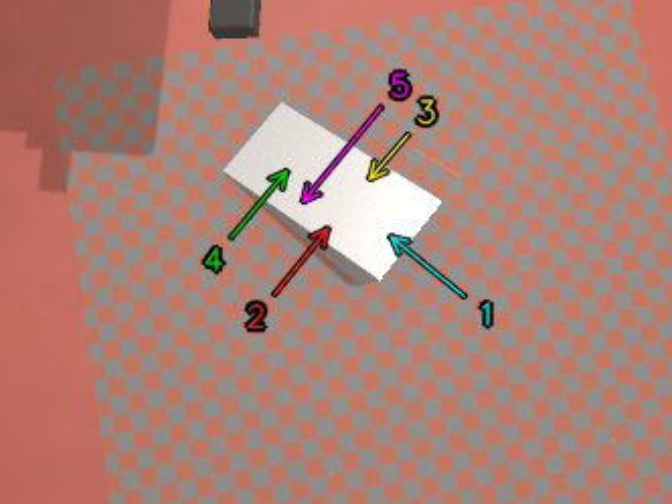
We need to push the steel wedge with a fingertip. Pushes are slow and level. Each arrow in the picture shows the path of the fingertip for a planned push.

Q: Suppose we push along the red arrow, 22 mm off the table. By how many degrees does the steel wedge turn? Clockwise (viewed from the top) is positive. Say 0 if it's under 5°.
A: 0
